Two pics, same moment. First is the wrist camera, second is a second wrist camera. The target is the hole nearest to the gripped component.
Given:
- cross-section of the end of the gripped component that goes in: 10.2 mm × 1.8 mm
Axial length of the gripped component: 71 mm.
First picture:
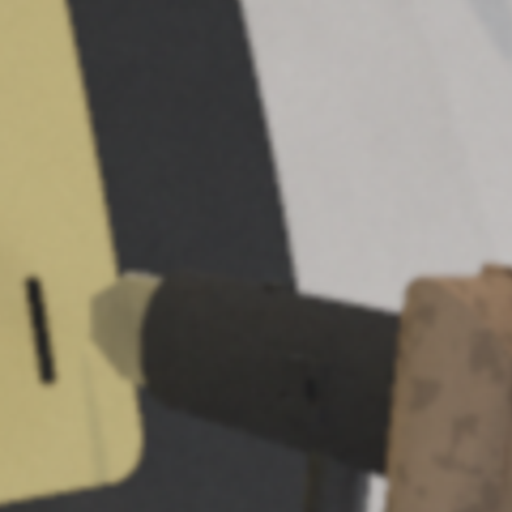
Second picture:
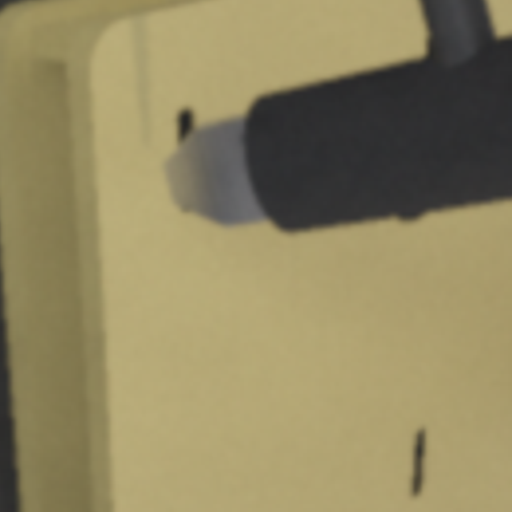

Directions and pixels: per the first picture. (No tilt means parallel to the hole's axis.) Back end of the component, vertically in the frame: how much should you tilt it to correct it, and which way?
16°, up

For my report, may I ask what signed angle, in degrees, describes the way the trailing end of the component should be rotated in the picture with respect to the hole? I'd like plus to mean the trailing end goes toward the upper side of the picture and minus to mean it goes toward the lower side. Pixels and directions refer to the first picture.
+16°

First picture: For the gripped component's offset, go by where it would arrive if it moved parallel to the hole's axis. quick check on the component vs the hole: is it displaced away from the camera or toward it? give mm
away from the camera, 5 mm

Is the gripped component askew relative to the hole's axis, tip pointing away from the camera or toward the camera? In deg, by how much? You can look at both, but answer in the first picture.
10° away

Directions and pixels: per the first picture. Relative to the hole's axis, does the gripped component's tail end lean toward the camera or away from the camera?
toward

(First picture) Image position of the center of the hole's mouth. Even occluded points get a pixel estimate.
(40, 330)

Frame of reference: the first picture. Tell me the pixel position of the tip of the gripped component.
(92, 317)

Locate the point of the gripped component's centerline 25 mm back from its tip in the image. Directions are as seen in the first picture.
(267, 362)

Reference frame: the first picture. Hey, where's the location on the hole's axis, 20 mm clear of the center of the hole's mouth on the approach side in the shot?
(191, 295)

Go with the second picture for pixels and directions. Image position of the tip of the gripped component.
(169, 183)

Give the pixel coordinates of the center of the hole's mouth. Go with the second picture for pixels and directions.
(187, 160)

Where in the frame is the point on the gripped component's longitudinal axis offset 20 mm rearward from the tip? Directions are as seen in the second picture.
(340, 152)

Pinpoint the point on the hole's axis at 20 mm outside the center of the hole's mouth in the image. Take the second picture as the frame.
(342, 200)

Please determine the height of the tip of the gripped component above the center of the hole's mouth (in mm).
3

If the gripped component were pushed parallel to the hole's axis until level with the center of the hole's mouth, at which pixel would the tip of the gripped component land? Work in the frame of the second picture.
(152, 178)

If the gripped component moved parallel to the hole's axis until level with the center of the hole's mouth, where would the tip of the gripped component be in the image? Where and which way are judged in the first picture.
(74, 321)

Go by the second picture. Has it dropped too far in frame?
Yes

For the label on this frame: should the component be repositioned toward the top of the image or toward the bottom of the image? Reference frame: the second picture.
Top

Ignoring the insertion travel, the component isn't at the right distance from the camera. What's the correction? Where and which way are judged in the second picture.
Move it farther from the camera.

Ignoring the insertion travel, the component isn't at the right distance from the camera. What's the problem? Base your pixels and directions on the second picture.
It's too close to the camera.
